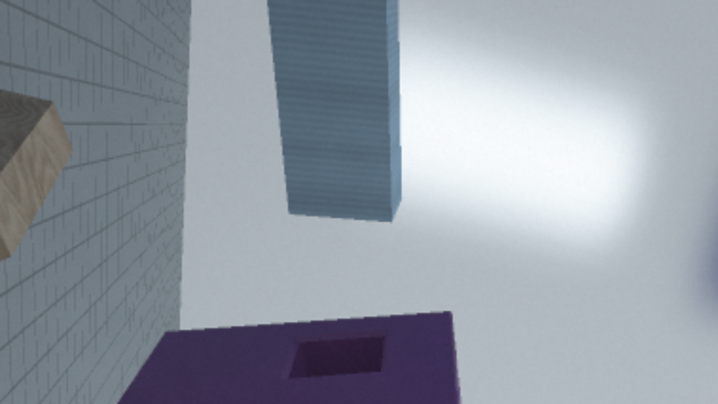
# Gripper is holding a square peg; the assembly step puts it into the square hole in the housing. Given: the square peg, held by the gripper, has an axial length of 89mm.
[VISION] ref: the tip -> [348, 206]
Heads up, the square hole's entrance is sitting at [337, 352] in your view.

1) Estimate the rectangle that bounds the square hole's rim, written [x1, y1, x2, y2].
[286, 331, 383, 376]

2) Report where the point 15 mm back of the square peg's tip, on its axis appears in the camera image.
[339, 47]

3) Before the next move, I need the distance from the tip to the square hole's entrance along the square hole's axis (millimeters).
17.1 mm

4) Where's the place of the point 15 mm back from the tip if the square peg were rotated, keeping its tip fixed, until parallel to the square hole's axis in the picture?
[320, 47]

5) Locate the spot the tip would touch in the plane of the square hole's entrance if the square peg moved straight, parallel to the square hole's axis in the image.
[373, 348]

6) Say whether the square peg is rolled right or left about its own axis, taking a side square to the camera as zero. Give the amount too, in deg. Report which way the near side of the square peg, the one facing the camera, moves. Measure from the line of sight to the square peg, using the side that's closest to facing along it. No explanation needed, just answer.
left, 10 deg

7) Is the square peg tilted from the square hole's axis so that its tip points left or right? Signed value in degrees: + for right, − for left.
-7

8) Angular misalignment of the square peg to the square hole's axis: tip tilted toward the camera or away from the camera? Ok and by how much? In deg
0 deg
